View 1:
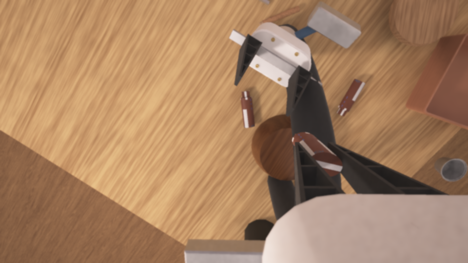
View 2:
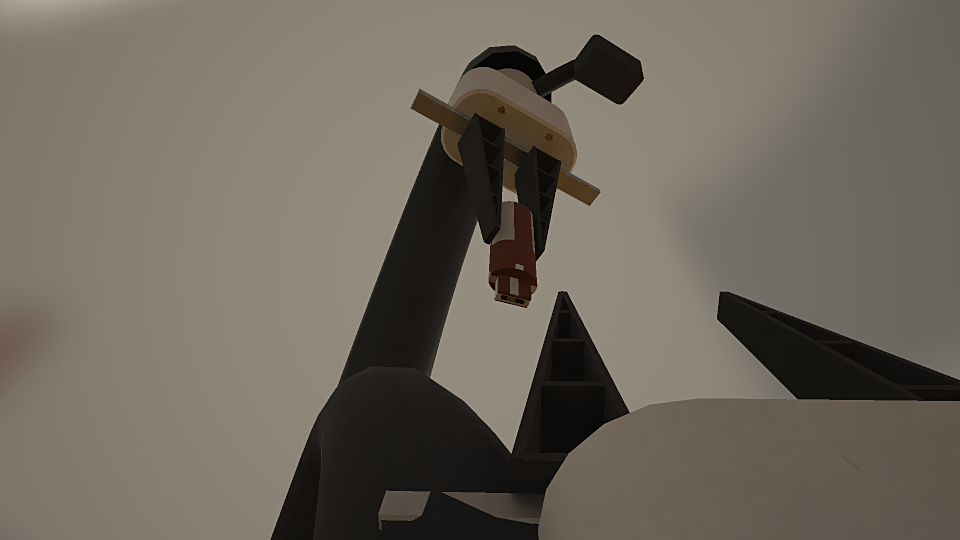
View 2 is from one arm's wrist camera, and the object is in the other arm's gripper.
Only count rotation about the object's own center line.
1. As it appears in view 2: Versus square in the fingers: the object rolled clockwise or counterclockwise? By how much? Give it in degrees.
counterclockwise, 14°

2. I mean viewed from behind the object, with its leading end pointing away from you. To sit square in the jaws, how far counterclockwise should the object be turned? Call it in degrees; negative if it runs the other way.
14

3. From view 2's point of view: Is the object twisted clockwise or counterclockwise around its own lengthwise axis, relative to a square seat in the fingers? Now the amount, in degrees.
counterclockwise, 14°
